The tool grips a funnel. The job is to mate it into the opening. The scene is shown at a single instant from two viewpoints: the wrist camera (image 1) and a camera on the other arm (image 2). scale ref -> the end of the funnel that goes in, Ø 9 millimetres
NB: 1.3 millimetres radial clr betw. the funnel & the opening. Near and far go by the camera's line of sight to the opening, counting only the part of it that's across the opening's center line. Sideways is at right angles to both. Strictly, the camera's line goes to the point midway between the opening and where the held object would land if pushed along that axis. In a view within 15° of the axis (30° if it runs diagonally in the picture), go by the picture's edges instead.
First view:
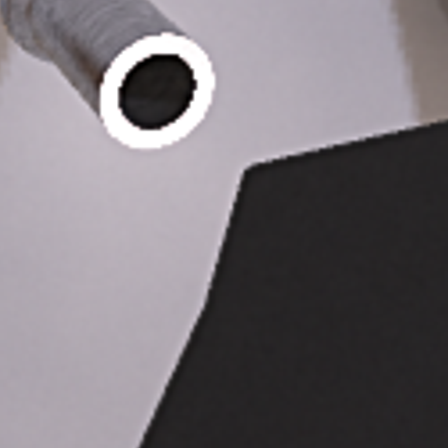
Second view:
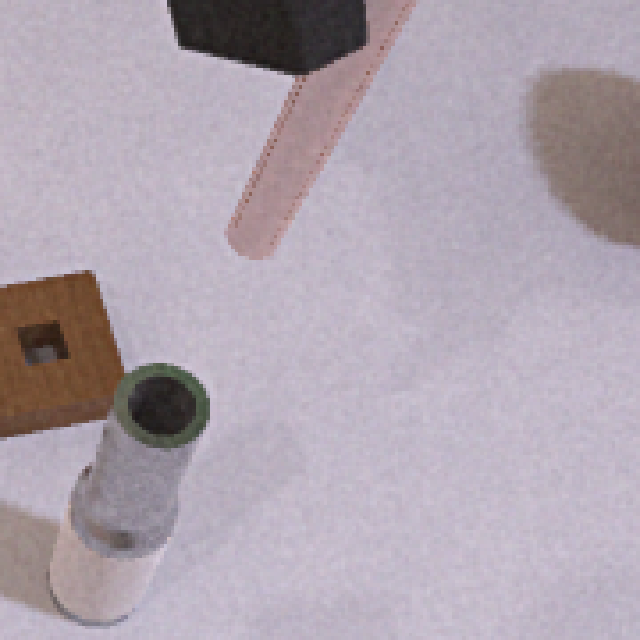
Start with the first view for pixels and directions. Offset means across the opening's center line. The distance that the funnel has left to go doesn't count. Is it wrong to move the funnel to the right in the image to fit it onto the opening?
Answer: Yes
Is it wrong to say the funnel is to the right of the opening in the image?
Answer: No
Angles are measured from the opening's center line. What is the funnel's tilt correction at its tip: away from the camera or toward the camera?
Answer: The tip needs 12° toward the camera.
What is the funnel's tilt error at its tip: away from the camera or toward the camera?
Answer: The tip is off by 12° away from the camera.
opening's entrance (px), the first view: x=157, y=91
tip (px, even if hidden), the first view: x=357, y=247
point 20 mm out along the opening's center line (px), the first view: x=216, y=154
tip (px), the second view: x=250, y=239
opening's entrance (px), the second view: x=162, y=405
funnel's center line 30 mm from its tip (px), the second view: x=345, y=55
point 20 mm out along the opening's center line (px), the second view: x=186, y=339
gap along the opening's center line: 50.1 mm
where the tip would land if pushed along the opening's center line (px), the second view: x=176, y=424
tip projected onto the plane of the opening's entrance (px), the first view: x=182, y=74
